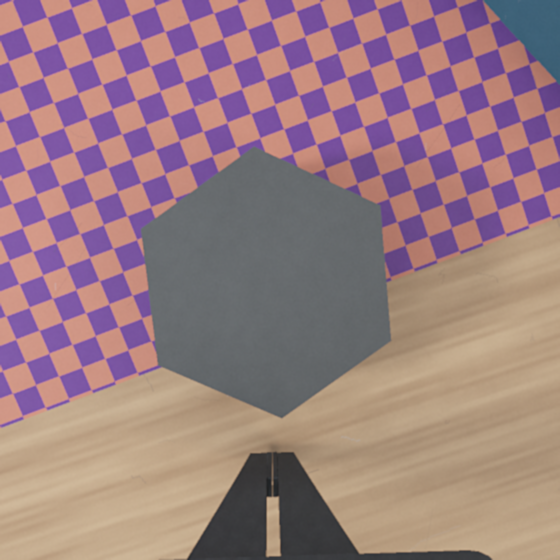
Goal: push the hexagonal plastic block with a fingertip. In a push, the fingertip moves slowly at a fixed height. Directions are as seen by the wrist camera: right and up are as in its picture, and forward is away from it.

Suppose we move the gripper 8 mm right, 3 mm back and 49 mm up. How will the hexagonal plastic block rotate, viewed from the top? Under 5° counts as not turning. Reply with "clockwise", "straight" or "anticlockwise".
anticlockwise

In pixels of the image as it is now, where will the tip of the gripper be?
(293, 333)

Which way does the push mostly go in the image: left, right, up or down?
up

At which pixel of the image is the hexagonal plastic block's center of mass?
(268, 280)
